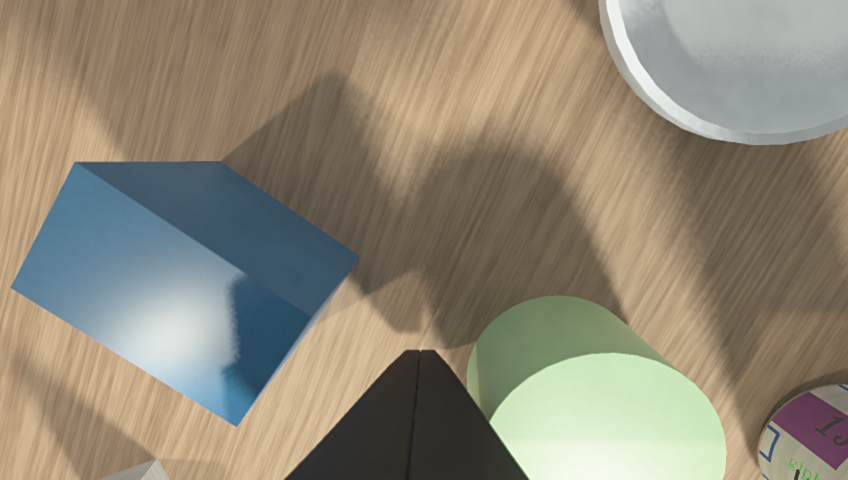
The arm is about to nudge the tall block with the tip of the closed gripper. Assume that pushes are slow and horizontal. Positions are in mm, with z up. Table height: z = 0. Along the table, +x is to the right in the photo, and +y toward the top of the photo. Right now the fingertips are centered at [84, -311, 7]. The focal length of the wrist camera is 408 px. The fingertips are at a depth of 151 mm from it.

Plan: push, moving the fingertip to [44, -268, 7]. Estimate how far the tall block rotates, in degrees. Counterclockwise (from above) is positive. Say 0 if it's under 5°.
11
